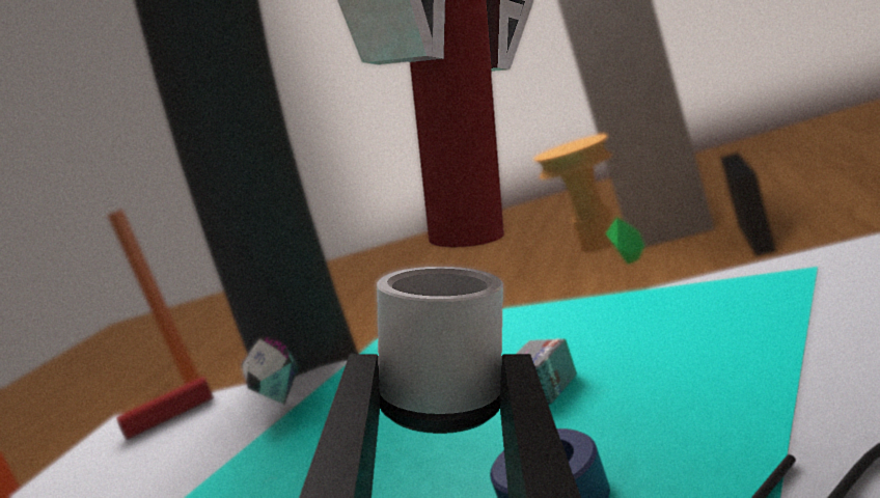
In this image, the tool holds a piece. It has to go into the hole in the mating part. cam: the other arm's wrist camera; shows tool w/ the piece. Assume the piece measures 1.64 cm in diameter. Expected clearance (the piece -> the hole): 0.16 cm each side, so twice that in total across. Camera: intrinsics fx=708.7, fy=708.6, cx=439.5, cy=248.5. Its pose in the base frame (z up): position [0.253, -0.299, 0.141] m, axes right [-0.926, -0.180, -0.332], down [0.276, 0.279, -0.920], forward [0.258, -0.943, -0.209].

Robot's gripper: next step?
Swing the piece's back end 6 degrees right and 3 degrees away from the camera, pivoting on its leading end. Move the piece 5.5 mm left and 10.5 mm toward the camera. Then push it straight in.
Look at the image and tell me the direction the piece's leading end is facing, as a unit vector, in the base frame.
[0.24, 0.00, -0.97]
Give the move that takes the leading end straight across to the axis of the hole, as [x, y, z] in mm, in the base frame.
[3.3, 11.2, 1.9]
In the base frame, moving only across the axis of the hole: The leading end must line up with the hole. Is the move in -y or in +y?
+y
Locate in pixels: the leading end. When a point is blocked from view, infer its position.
(466, 237)
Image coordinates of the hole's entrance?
(439, 281)
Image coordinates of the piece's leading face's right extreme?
(504, 233)
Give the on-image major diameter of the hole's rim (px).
96 px
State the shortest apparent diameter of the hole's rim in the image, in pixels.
25 px
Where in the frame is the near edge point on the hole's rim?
(438, 294)
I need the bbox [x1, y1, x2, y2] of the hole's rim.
[392, 269, 487, 294]
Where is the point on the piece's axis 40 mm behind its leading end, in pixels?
(448, 44)
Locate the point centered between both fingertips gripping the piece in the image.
(439, 66)
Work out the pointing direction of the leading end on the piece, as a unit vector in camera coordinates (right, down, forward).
[0.10, 0.96, 0.26]
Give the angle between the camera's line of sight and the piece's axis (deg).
76 degrees
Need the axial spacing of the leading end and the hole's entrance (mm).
7.0 mm
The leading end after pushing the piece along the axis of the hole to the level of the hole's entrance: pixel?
(466, 268)
